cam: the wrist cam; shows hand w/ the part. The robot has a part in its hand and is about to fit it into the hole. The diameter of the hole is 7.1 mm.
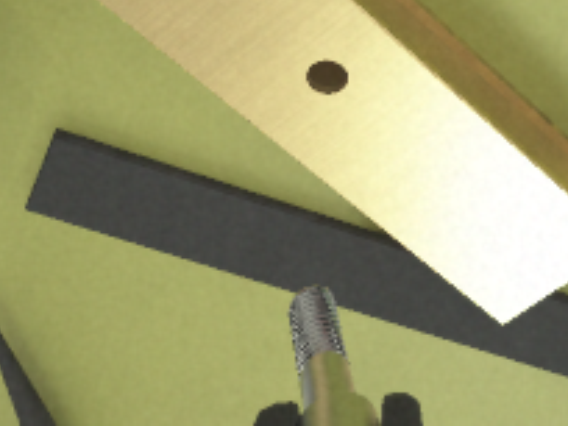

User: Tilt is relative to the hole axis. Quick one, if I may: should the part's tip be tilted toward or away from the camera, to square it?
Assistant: Toward
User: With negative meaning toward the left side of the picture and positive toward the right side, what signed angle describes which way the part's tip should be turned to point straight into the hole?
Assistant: +13°
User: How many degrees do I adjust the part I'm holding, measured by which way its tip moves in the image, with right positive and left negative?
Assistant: 13°
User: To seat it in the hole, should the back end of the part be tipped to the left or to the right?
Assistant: left
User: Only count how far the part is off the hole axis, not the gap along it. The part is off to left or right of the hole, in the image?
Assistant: Right
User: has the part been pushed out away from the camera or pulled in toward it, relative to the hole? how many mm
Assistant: pulled in toward the camera, 0.9 mm
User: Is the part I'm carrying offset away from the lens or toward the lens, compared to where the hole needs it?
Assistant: It's offset toward the lens.
